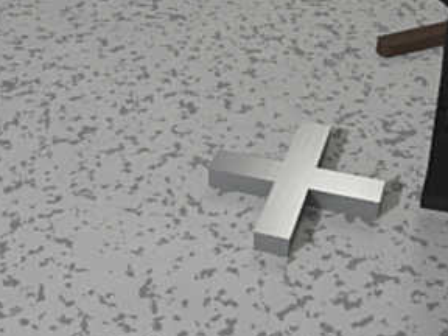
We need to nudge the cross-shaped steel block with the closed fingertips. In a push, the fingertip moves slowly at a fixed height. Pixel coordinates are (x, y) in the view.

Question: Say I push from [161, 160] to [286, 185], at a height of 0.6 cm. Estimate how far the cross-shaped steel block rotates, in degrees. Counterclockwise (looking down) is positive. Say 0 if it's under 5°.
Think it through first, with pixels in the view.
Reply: In the view, it goes mostly right.
The center of mass is at [294, 183].
The push's line passes through the center of mass.
Pushing right, through the center of mass, slides it with almost no turn.
Answer: 0
